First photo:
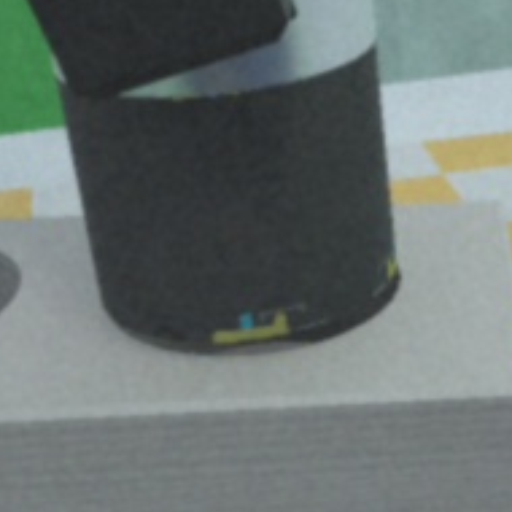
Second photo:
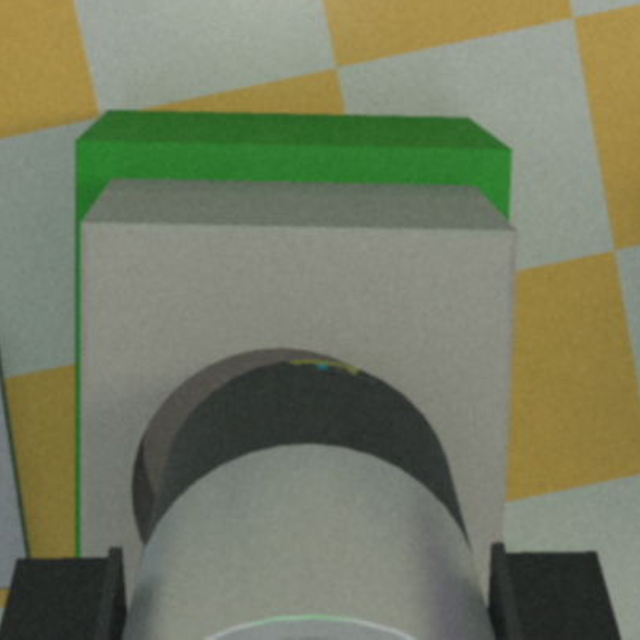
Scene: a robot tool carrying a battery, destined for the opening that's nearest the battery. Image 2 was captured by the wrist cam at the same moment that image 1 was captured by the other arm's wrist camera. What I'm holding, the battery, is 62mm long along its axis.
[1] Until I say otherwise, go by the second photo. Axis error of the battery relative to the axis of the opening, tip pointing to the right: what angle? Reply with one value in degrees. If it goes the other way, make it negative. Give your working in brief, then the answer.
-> Tip at [306, 499]
30 mm back along its center line: [307, 625]
If it were straight, that would be at [315, 612]
The difference has a component of 8.2 px to the left
At about 10.78 px/mm, that's 8.2 / 10.78 = 0.8 mm
Its back end leans asin(0.8 / 30) = 2° that way, so its tip points to the right
Final answer: 2
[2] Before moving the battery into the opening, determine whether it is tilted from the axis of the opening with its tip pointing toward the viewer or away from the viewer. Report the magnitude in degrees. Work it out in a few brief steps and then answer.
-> If it were straight, the battery would be seen about 20° from end-on
It's seen about 23° from end-on
Its back end leans 23 - 20 = 3° away from the viewer, so its tip points toward the viewer
Final answer: 3 degrees toward
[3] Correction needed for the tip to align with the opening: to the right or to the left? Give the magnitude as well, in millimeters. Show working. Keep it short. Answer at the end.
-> Tip at [306, 499], opening at [279, 491]
Gap along the axis ≈ 2.6 mm
Pushed straight in, it lands at [305, 491]
Its miss has a component of 26.3 px to the right
Scale that way ≈ 8.78 px/mm
Offset = 26.3 / 8.78 = 3.0 mm
Final answer: 3.0 mm left
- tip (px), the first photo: [251, 275]
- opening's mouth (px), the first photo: [256, 283]
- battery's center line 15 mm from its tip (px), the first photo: [233, 150]
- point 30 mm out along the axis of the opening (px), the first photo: [230, 32]
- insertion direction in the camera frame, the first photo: [0.00, 0.90, 0.43]
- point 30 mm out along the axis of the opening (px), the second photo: [282, 600]
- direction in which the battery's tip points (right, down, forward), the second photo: [0.00, -0.20, 0.98]
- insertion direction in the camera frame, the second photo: [-0.03, -0.16, 0.99]
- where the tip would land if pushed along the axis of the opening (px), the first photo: [253, 295]
